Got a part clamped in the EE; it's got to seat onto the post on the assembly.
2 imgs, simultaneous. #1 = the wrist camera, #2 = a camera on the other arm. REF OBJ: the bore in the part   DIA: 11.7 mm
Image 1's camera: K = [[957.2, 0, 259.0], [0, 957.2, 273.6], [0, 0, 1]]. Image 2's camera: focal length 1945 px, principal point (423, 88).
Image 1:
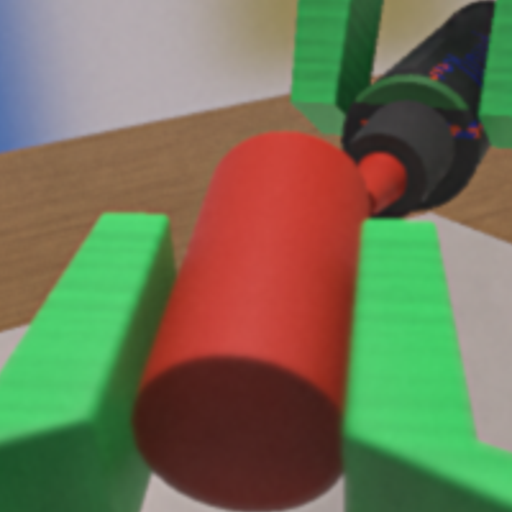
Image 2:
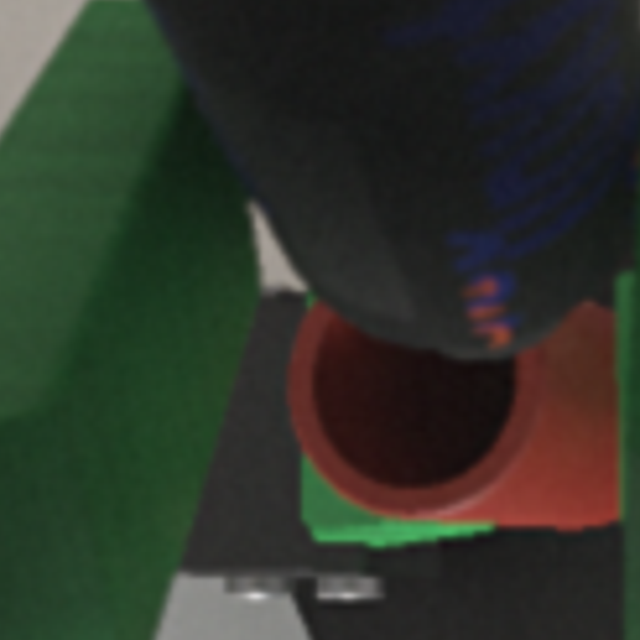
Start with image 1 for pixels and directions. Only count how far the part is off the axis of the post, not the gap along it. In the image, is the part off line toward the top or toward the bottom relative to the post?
Toward the top

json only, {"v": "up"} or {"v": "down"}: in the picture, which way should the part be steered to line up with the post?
{"v": "down"}

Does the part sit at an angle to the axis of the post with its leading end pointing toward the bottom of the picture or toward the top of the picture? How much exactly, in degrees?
11 deg up

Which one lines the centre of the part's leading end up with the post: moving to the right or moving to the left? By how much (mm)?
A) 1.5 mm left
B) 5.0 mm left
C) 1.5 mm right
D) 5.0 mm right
D

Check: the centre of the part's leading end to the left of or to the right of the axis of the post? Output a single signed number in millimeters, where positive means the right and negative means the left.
-5.0
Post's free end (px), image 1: (359, 203)
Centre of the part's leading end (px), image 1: (288, 202)
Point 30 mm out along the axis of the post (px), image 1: (238, 347)
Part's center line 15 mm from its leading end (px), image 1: (267, 302)
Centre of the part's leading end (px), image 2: (412, 377)
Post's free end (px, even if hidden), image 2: (497, 312)
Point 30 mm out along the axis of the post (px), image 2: (538, 458)
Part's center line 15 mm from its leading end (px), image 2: (503, 398)
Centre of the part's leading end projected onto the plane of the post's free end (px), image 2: (397, 342)
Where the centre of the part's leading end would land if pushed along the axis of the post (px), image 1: (310, 180)

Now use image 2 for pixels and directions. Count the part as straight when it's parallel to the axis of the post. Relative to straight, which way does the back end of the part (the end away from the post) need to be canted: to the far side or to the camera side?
Camera side

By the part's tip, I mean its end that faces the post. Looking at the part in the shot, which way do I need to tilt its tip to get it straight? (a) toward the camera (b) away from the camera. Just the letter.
b
